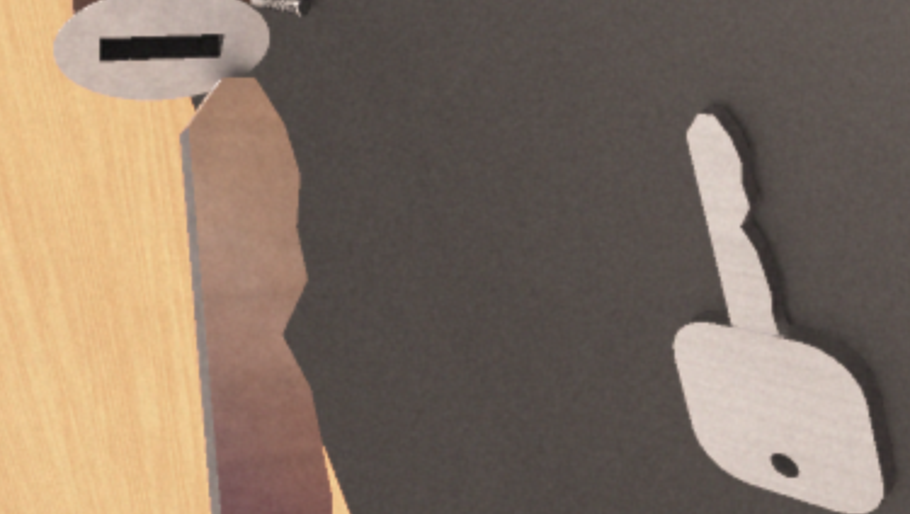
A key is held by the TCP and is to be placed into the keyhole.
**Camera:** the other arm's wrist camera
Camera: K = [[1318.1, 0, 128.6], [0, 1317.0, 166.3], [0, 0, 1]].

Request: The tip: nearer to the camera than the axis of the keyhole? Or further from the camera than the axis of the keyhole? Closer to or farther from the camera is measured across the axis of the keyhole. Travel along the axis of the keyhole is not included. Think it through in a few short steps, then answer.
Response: Tip at [233, 82], keyhole at [161, 47]
Gap along the axis ≈ 0.5 mm
Pushed straight in, it lands at [232, 75]
Its miss has a component of 34.9 px further from the camera
Scale that way ≈ 8.35 px/mm
Offset = 34.9 / 8.35 = 4.2 mm
Final answer: Further

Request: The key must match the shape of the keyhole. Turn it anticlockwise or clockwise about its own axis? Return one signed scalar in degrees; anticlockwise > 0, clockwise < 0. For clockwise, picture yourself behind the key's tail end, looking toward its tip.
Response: 9

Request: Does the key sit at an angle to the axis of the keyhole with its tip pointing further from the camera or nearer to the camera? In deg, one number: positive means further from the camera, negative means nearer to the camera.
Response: -15

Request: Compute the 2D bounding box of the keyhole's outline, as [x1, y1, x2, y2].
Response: [99, 33, 224, 61]

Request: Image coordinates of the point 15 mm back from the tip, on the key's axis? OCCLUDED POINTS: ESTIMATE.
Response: [255, 325]

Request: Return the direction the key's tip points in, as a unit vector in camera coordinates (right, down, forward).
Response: [-0.07, -0.98, 0.20]

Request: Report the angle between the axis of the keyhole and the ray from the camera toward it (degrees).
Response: 59

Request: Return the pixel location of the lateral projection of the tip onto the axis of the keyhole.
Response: [161, 54]

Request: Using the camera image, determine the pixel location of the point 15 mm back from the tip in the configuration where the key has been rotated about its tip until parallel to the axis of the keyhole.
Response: [257, 312]

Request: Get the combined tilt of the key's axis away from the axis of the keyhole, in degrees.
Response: 15
